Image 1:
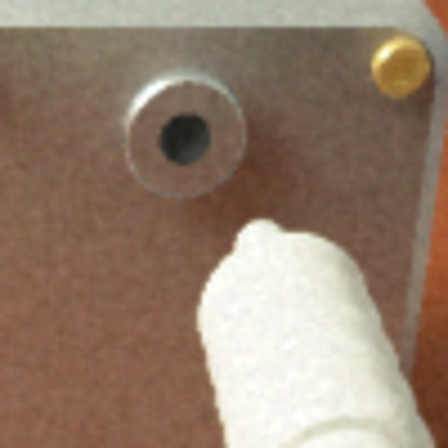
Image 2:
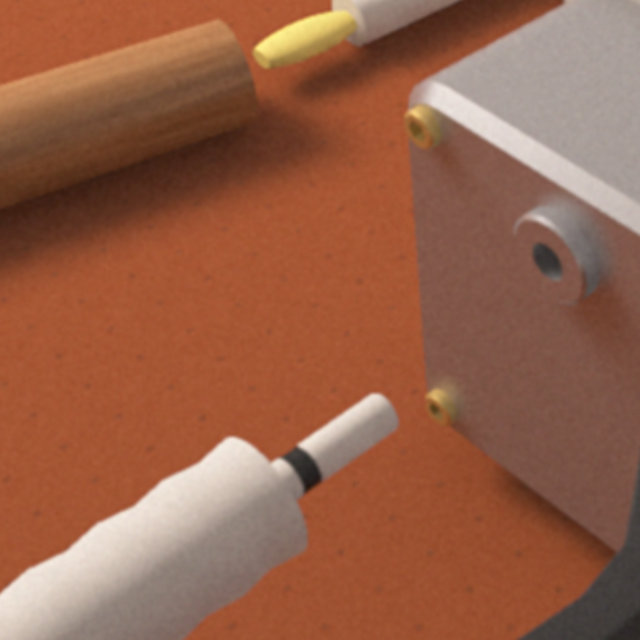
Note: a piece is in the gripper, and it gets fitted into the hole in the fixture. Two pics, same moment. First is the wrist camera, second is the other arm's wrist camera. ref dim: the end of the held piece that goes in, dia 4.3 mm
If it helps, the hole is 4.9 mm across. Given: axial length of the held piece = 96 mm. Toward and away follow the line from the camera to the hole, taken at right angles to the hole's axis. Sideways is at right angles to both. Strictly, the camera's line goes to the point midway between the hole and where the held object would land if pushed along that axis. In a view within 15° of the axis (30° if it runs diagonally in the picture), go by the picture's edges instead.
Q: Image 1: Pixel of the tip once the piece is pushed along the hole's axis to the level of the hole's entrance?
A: [227, 141]
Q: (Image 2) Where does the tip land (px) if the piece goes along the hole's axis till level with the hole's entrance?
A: [572, 279]
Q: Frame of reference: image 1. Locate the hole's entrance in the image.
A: [185, 139]
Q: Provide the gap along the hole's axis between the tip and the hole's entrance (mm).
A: 26.7
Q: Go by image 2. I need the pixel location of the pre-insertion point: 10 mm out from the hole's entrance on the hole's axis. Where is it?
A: [481, 306]
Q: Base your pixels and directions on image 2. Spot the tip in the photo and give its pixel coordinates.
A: [385, 411]
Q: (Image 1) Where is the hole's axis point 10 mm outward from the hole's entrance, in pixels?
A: [194, 175]
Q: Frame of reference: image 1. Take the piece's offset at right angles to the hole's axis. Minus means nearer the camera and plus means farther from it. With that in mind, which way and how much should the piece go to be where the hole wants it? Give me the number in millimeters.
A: -1.5 mm
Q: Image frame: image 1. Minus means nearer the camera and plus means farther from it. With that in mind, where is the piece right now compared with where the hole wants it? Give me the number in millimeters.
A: +1.5 mm
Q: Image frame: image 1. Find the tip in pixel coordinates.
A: [261, 244]
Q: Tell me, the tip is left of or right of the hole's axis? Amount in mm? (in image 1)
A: 3.7 mm right
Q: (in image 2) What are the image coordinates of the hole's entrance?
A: [547, 261]
